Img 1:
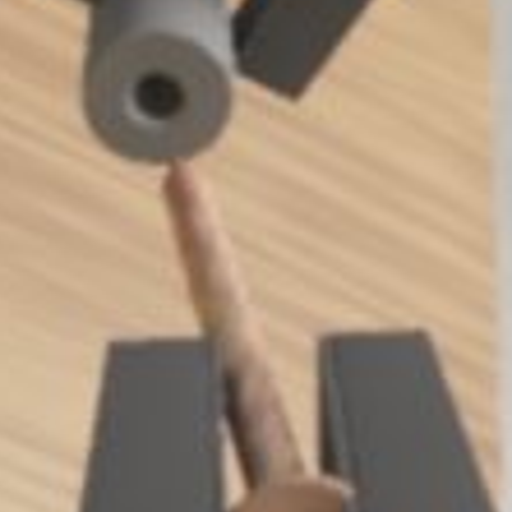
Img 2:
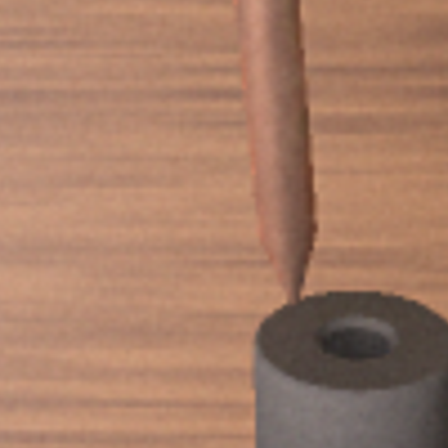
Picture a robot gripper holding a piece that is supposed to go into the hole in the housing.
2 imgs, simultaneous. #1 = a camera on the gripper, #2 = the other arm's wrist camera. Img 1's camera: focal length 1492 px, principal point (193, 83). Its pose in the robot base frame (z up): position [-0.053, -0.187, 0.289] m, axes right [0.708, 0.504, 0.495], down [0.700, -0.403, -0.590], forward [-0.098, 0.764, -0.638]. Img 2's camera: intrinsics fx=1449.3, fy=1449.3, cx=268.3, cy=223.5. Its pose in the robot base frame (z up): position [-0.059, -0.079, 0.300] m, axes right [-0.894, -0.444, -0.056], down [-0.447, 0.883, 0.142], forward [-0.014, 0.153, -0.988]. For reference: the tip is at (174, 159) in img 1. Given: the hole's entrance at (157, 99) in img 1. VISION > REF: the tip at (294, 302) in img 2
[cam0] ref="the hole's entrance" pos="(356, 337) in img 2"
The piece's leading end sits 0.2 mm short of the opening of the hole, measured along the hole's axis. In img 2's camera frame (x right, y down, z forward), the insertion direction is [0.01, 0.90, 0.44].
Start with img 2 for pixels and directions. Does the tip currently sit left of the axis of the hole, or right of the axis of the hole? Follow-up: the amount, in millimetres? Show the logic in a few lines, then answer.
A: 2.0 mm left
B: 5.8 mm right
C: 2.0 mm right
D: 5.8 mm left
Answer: Tip at (294, 302), hole at (356, 337)
Gap along the axis ≈ 0.2 mm
Pushed straight in, it lands at (294, 304)
Its miss has a component of 62.1 px left
Scale that way ≈ 10.75 px/mm
Offset = 62.1 / 10.75 = 5.8 mm
=> D
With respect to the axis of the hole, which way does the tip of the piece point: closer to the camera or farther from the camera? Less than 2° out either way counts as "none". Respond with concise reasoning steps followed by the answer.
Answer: If it were straight, the piece would be seen about 61° from end-on
It's seen about 53° from end-on
Its rear end leans 61 - 53 = 8° closer to the camera, so its tip points farther from the camera
=> Farther
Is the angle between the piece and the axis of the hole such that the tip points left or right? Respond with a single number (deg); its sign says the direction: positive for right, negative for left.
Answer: 4
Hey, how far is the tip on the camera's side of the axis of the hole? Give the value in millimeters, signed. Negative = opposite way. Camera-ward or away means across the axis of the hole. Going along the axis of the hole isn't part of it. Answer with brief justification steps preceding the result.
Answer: Img 2: tip at (294, 302), hole at (356, 337)
Img 1: tip at (174, 159), hole at (157, 99)
Let g be the gap along the axis, d the offset away from img 2's camera, and s the offset to the right in img 2
s ≈ -5.8 mm
In img 2 it looks 3.2 mm out along the axis: 0.86 g + 0.51 d + 0.01 s = 3.2
In img 1 it looks 7.3 mm out along the axis: 0.47 g + 0.77 d - 0.43 s = 7.3
Solving: g = 0.1 mm, d = 6.2 mm
=> -6.2
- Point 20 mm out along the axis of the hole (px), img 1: (157, 186)
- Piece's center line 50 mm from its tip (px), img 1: (246, 387)
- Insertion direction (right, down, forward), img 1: [-0.02, -0.46, 0.89]
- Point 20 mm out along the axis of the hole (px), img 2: (359, 134)
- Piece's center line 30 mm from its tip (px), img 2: (268, 16)
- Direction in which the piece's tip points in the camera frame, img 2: [0.08, 0.83, 0.56]
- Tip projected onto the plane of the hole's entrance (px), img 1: (174, 158)
